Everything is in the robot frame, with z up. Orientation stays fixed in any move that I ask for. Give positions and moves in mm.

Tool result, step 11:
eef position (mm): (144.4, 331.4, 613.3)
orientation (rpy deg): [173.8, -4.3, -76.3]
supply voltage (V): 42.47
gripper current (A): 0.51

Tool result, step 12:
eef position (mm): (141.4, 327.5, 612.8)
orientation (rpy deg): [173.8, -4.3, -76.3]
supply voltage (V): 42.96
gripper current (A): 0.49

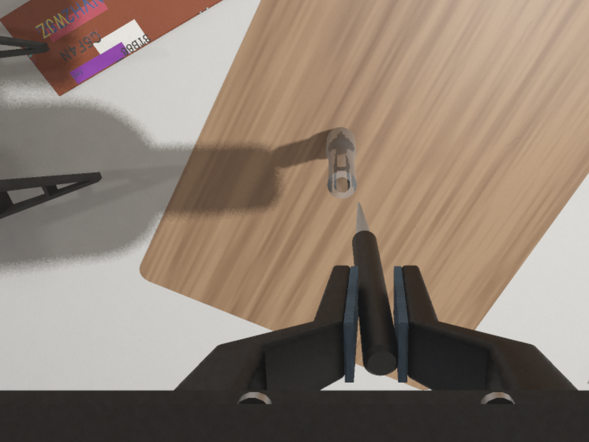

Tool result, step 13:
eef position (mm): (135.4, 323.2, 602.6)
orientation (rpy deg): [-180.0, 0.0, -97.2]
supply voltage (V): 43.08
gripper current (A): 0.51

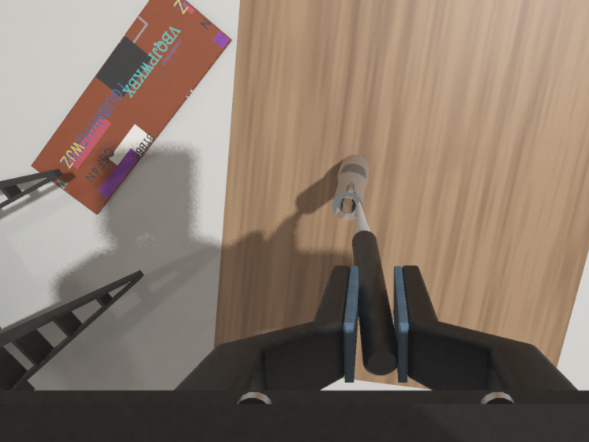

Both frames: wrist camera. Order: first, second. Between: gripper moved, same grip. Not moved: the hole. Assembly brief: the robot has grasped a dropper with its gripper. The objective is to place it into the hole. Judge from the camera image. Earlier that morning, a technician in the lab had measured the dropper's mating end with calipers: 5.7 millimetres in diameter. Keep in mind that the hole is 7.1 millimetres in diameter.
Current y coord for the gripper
323.2
